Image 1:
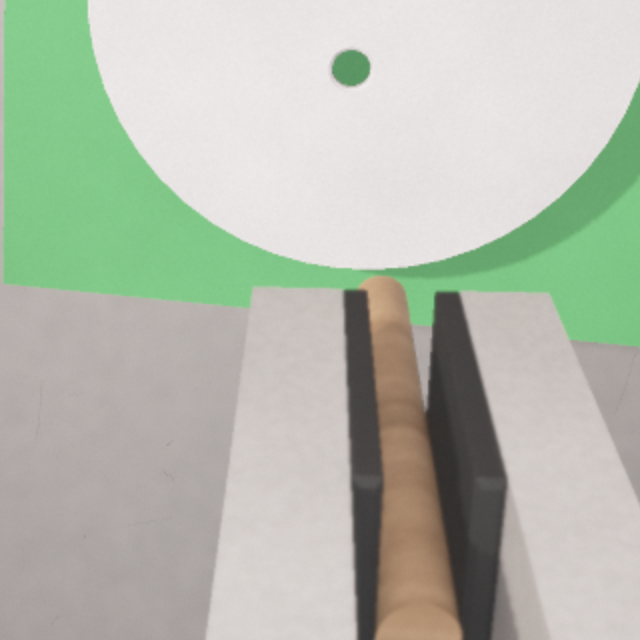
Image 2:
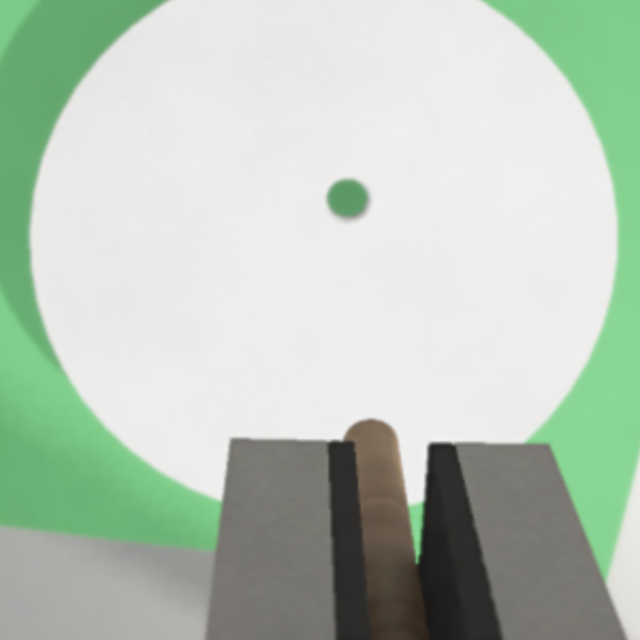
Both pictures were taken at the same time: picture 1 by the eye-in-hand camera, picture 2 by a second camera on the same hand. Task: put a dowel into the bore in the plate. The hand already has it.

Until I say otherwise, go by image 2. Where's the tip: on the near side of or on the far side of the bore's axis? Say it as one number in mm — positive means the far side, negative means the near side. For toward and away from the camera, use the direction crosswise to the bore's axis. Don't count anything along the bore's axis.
-0.3

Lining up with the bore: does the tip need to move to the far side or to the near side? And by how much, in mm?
0.3 mm to the far side
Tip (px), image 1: (380, 299)
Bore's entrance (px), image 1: (351, 70)
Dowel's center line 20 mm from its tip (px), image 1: (392, 408)
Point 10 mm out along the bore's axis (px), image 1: (353, 85)
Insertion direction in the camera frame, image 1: [-0.02, -0.37, 0.93]
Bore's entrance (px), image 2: (347, 199)
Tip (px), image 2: (370, 443)
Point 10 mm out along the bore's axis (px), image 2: (349, 216)
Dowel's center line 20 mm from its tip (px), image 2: (382, 559)
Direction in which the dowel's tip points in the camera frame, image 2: [-0.01, -0.37, 0.93]
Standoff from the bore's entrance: 87.7 mm
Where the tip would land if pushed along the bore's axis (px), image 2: (343, 198)
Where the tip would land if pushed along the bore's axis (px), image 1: (355, 71)
